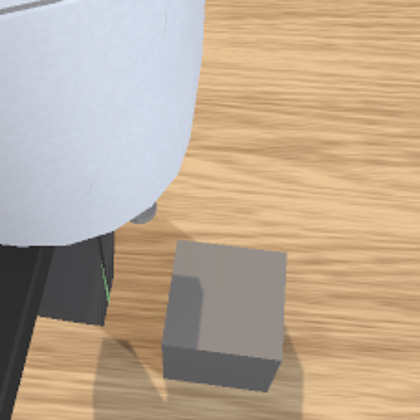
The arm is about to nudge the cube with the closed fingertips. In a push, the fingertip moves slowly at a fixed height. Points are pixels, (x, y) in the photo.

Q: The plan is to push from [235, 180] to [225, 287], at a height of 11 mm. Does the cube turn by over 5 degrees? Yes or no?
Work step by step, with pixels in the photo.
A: In the photo, it goes mostly down.
The center of mass is at [223, 317]. Projected to the push's height, it's at [222, 321].
The push's line passes through the center of mass.
Pushing down, through the center of mass, slides it with almost no turn.
Answer: No
